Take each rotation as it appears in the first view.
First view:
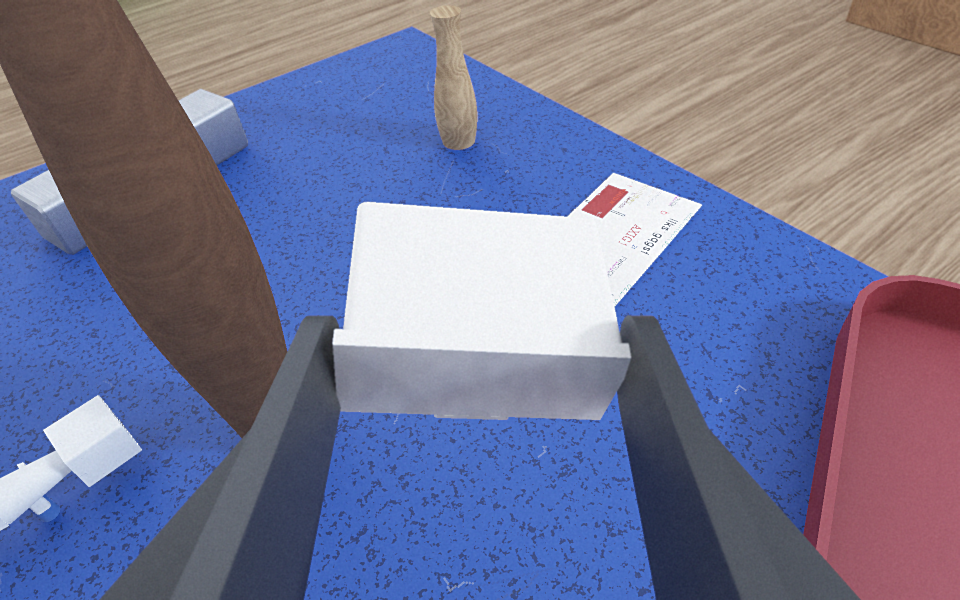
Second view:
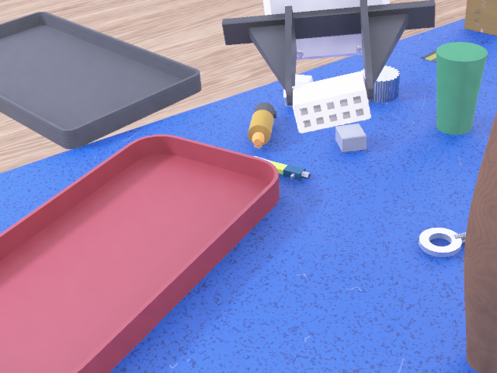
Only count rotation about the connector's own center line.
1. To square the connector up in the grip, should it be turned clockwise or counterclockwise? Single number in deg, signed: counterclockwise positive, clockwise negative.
8
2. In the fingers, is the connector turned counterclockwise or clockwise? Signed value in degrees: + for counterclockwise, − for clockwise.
-8
